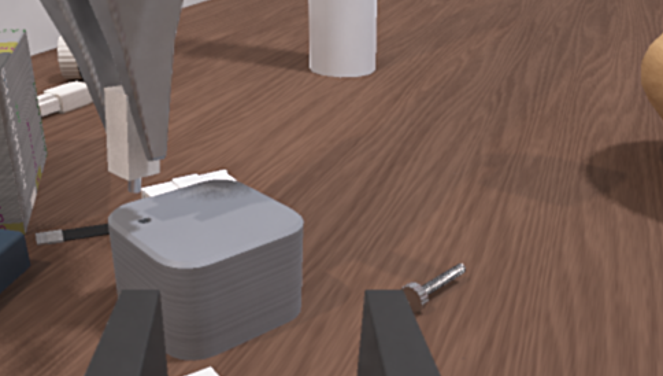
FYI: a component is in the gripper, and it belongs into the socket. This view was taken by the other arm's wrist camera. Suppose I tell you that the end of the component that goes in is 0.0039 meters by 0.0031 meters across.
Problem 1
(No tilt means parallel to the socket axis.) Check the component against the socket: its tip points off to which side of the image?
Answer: Left

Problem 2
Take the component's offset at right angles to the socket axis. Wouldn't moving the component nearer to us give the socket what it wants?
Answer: Yes

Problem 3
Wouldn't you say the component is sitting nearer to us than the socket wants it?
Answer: No

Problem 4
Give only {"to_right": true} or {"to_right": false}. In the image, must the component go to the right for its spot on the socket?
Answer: {"to_right": true}
